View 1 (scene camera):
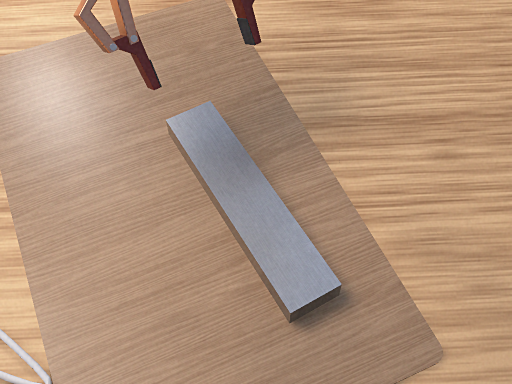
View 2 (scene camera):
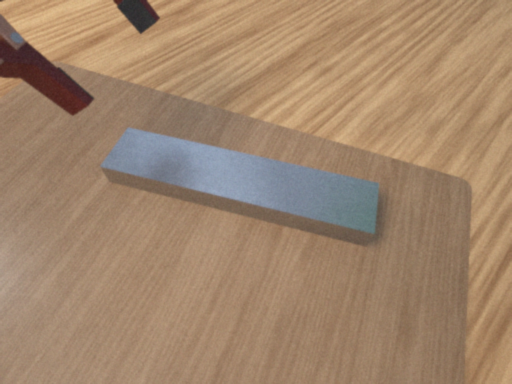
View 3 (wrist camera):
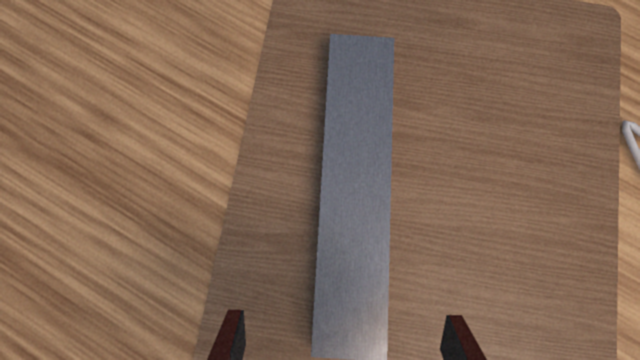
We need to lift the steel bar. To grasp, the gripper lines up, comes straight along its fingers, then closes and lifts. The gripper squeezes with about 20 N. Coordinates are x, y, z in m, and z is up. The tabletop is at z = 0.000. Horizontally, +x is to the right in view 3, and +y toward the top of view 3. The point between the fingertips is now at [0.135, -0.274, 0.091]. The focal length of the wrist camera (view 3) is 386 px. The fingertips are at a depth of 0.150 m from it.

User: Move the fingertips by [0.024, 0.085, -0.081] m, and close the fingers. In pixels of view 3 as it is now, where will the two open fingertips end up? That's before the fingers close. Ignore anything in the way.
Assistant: [310, 164] and [430, 167]

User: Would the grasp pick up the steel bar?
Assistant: Yes.
